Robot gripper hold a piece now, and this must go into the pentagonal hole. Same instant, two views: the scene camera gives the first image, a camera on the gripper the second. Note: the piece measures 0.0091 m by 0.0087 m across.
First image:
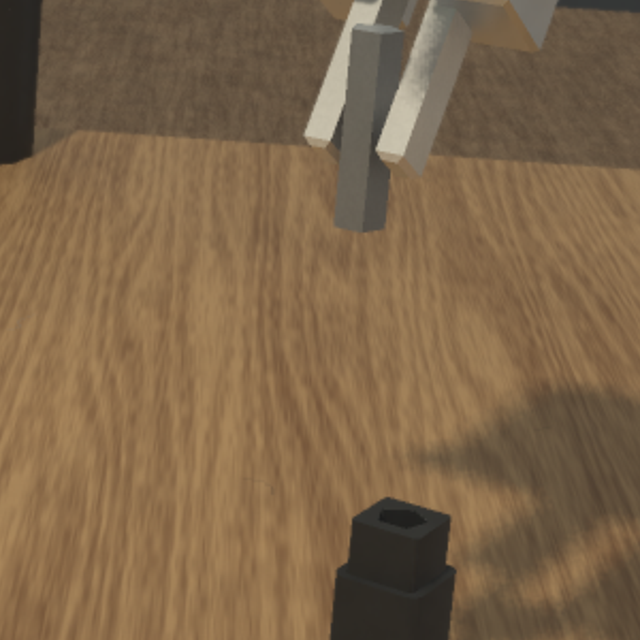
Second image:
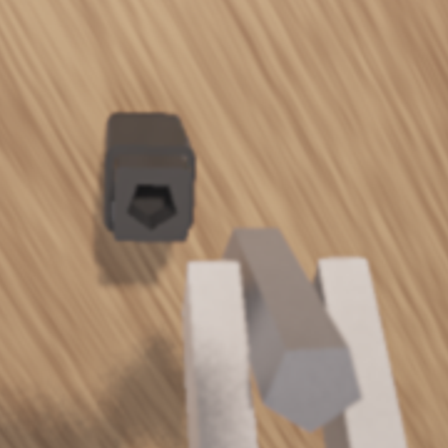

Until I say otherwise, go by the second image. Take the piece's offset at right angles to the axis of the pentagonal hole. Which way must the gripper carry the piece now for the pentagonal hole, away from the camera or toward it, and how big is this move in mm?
Away from the camera, 5.9 mm.
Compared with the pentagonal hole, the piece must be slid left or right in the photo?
Left
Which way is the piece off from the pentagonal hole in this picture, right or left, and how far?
Right, 12.3 mm
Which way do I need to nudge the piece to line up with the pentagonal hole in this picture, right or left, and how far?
Left, 12.3 mm
